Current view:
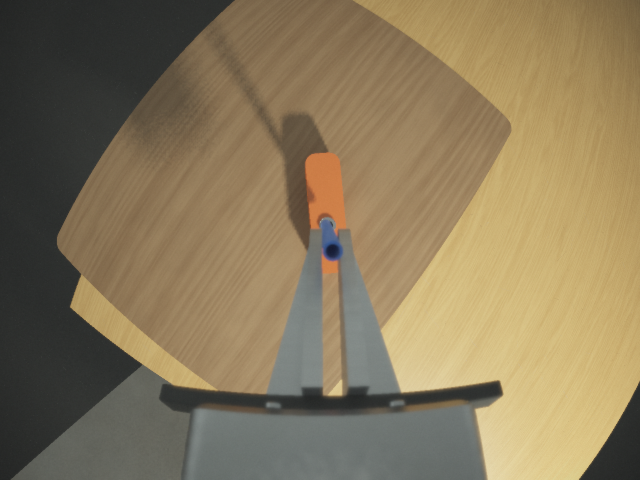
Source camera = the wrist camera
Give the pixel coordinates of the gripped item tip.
(325, 224)
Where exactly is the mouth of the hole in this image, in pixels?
(327, 225)
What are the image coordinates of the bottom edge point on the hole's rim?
(327, 230)
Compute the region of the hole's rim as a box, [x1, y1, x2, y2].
[322, 220, 332, 230]
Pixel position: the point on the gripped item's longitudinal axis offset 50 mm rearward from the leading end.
(327, 230)
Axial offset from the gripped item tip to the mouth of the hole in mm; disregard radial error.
Unclear when looking along the axis: probably 5 to 30 mm. A side view would settle it.
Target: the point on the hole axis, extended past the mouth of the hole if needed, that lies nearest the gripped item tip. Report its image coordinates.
(328, 225)
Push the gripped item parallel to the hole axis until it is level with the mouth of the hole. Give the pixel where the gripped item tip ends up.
(324, 224)
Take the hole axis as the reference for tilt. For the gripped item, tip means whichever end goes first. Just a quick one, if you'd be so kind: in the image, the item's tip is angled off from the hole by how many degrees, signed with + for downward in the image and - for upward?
-6°
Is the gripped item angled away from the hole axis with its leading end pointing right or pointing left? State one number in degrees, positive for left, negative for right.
-3
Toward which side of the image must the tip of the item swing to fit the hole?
Left
